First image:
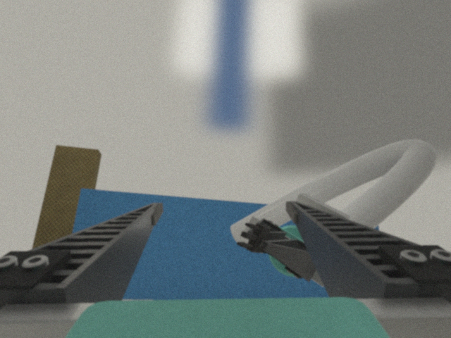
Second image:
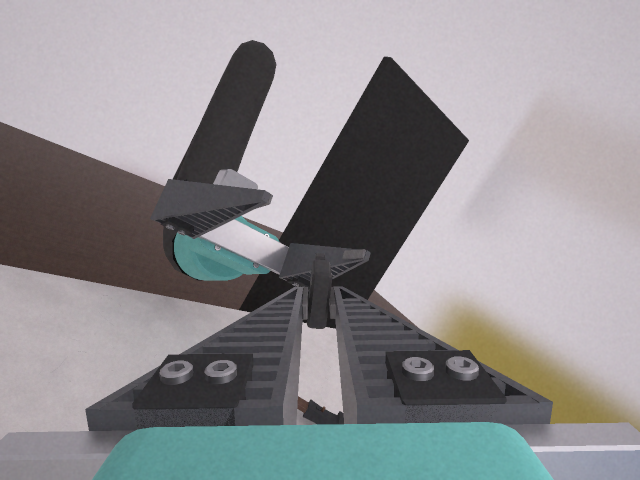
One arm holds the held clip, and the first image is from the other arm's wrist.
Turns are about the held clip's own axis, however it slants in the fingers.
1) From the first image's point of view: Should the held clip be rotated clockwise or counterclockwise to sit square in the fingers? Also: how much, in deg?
clockwise, 7°
